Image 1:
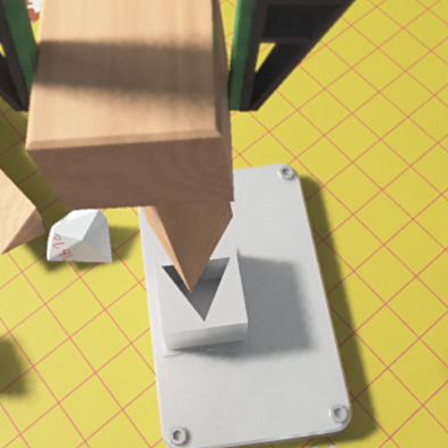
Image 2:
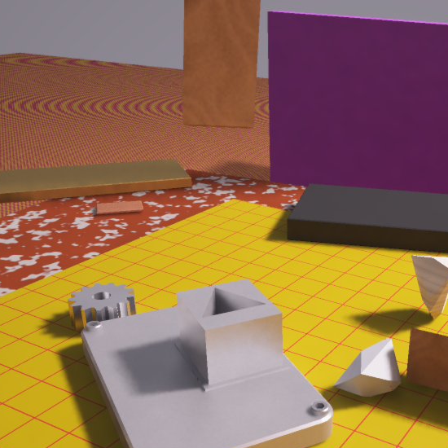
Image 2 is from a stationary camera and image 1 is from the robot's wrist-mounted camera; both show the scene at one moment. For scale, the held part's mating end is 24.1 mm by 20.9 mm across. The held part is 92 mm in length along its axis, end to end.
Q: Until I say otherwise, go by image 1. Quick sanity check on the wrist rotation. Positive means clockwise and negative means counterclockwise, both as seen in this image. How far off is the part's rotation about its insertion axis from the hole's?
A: 7°
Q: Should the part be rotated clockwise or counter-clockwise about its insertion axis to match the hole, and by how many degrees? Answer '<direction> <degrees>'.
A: counter-clockwise 7
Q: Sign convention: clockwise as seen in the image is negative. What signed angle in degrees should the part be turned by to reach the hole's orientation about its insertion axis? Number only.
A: 7
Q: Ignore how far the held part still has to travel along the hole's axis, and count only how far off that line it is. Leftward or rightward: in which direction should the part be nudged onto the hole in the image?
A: Rightward
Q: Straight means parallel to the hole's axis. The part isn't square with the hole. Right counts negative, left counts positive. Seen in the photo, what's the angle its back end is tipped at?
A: 5°
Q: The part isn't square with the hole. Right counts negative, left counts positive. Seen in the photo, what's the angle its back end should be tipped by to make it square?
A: -5°
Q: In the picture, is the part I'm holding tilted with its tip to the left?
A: No
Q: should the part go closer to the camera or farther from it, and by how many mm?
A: farther from the camera, 10.5 mm
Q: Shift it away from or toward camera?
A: Away
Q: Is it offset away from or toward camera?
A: Toward
